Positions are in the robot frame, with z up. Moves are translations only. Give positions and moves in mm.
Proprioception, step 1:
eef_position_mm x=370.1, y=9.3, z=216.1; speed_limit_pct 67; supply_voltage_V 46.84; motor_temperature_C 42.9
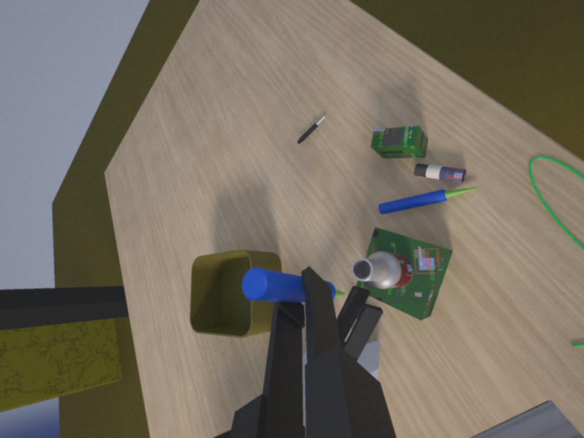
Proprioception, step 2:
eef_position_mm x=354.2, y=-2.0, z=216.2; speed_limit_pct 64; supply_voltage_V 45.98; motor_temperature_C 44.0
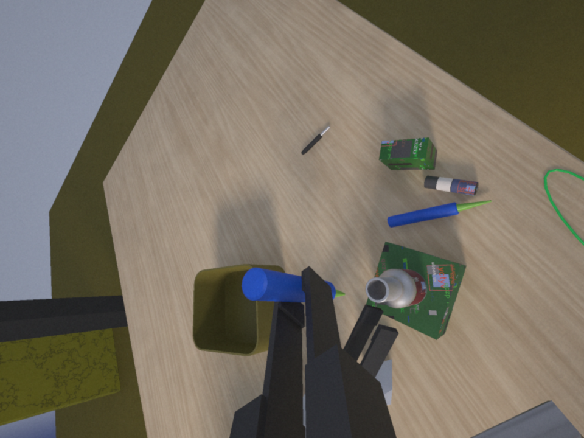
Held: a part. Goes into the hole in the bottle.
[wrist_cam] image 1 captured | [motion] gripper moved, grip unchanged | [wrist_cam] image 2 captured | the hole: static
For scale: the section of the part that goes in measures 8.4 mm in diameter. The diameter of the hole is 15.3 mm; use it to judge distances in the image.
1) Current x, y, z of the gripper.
x=354.2, y=-2.0, z=216.2

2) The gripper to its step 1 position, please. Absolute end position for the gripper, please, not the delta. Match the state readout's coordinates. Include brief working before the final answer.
Now at x=354.2, y=-2.0, z=216.2
Move by x=15.9, y=11.3, z=-0.1
x: 354.2 + 15.9 = 370.1
y: -2.0 + 11.3 = 9.3
z: 216.2 - 0.1 = 216.1
Answer: x=370.1, y=9.3, z=216.1

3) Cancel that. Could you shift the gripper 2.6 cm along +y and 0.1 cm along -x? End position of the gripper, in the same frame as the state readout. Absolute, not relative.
x=353.2, y=24.0, z=216.2
